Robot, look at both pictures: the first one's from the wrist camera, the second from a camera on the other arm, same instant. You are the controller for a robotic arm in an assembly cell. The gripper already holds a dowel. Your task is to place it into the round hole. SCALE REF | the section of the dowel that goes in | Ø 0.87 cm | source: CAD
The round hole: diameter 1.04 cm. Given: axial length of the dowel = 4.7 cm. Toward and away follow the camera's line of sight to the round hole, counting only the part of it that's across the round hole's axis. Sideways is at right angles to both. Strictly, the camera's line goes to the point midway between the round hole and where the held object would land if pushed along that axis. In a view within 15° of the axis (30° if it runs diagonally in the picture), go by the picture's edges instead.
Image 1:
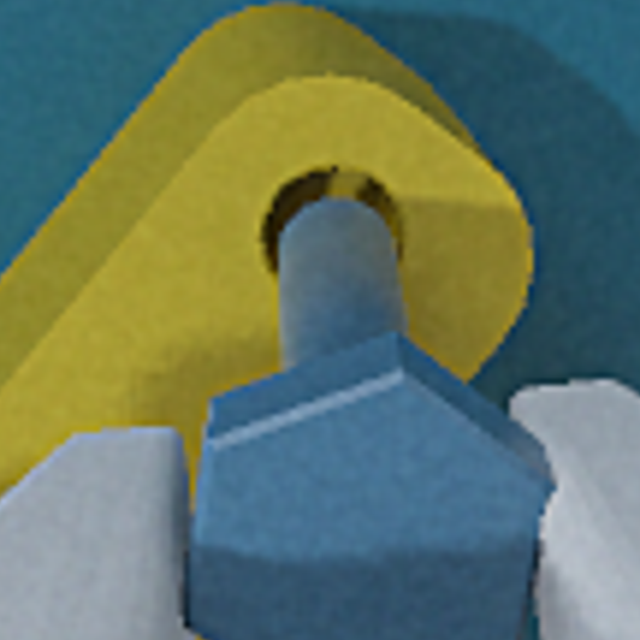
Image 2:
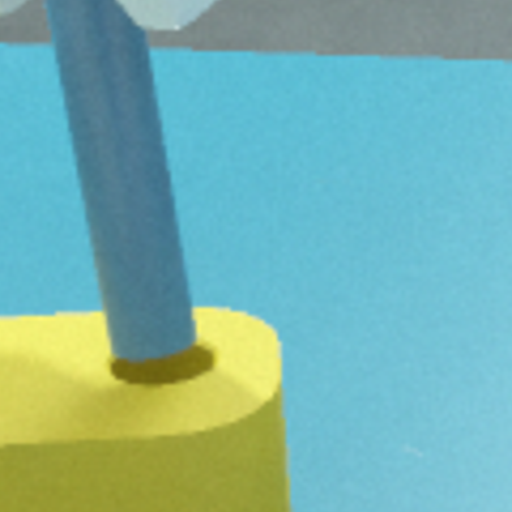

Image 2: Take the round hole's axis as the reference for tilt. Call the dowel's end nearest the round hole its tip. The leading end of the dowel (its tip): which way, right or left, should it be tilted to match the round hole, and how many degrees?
Left, 4°
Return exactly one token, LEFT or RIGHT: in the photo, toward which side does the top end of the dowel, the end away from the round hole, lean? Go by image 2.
LEFT
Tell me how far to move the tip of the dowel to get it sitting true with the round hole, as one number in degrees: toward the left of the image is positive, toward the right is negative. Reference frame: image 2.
4°
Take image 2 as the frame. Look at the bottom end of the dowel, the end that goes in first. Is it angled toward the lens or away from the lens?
toward
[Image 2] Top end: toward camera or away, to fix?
toward
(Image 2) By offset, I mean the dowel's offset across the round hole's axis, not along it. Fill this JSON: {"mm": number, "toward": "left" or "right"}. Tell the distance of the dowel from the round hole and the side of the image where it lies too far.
{"mm": 0.7, "toward": "left"}
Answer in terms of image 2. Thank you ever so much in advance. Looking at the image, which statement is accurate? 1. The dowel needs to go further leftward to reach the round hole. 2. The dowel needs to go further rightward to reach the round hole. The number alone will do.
2
